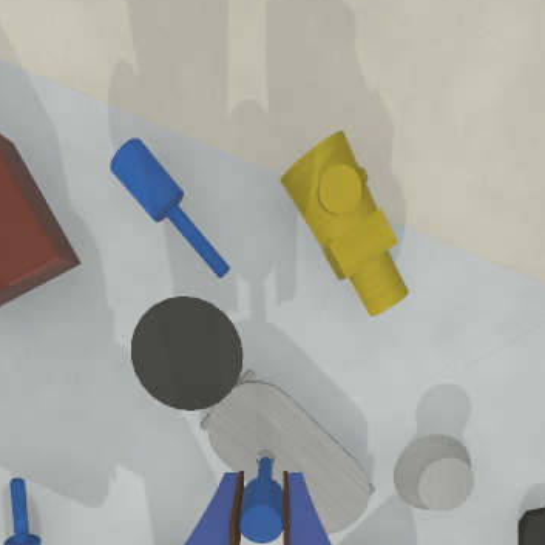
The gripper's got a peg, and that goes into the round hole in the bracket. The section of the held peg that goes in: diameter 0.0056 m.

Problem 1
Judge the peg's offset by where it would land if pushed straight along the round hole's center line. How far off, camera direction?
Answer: 1.2 mm too far from the camera.
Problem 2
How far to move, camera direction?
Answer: 1.2 mm toward the camera.
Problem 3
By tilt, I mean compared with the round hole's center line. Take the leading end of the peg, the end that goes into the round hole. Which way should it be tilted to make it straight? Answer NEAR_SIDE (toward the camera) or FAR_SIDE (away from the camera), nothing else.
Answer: FAR_SIDE
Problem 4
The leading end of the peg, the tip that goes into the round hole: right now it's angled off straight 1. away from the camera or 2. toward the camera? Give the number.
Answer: 2
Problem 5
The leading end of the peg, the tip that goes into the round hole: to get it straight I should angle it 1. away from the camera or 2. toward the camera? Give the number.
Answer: 1
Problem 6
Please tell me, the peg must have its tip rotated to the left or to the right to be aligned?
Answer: To the left.
